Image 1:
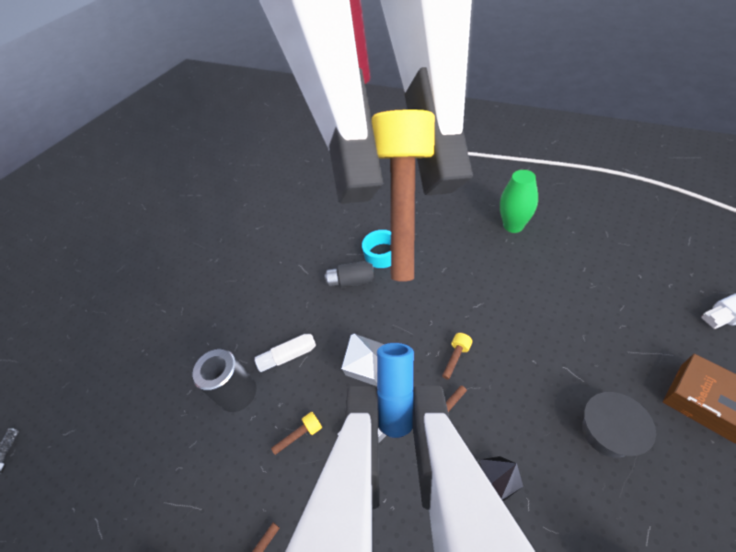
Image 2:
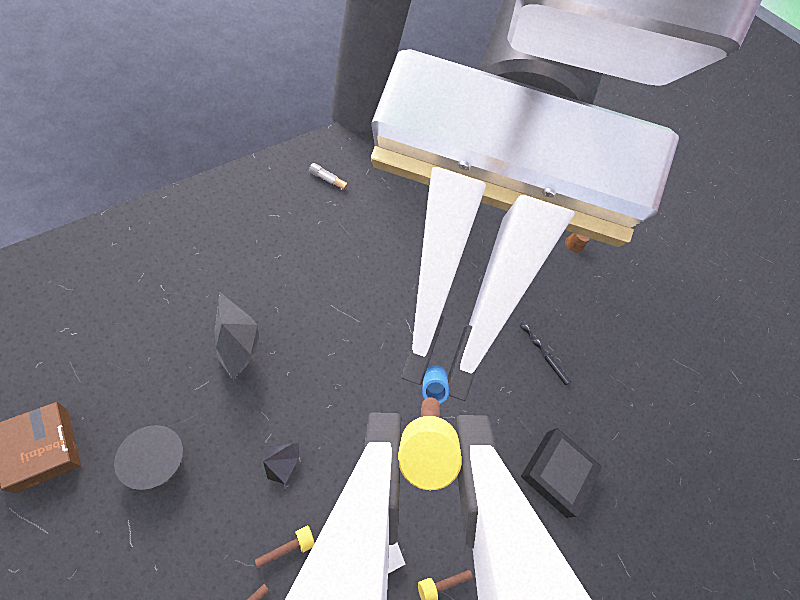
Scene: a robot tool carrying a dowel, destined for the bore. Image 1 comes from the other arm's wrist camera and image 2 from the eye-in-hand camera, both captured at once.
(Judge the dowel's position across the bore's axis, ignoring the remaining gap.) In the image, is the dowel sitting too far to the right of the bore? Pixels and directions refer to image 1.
Yes
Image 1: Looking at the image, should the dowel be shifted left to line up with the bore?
Yes
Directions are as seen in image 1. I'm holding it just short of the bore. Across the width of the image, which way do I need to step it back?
To the left.
